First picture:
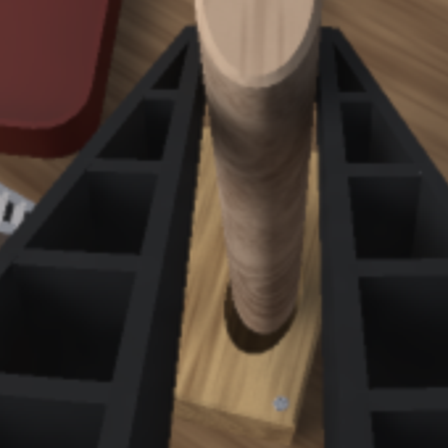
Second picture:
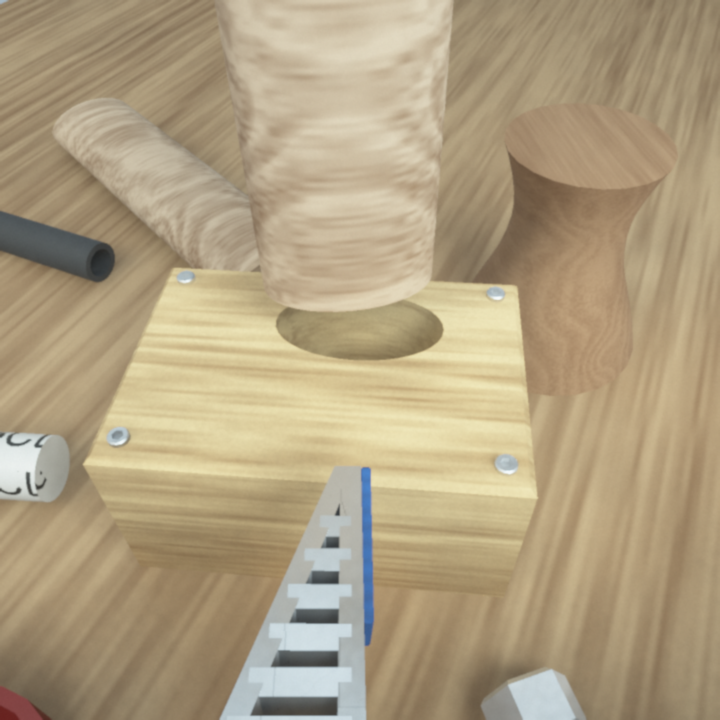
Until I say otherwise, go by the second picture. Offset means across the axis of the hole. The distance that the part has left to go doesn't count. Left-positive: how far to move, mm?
-2 mm
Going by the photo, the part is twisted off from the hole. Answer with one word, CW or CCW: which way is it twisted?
CCW
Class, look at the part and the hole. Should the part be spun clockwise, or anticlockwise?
clockwise
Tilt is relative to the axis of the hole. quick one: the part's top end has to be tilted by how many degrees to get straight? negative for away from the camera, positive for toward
-2°
